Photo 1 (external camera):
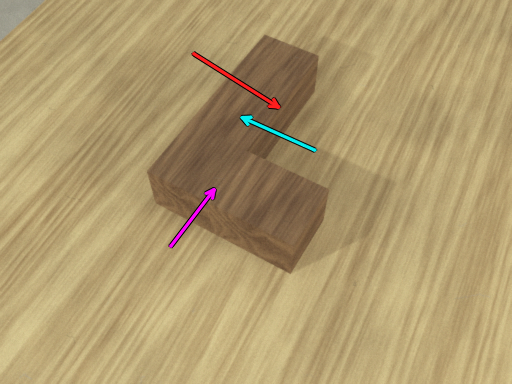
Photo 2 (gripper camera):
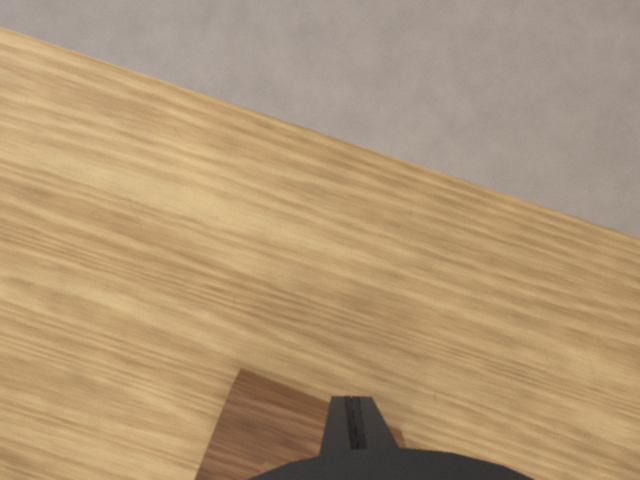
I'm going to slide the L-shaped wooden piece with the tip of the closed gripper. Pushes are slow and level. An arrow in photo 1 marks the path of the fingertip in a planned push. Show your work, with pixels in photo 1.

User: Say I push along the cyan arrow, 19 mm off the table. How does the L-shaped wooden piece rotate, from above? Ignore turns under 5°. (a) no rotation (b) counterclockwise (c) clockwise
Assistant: Center of mass: (247, 149)
Path: (314, 150) to (242, 117)
Looking along the push, its line passes 9 mm right of the center of mass.
Pushing on the right turns it counterclockwise.
Answer: b
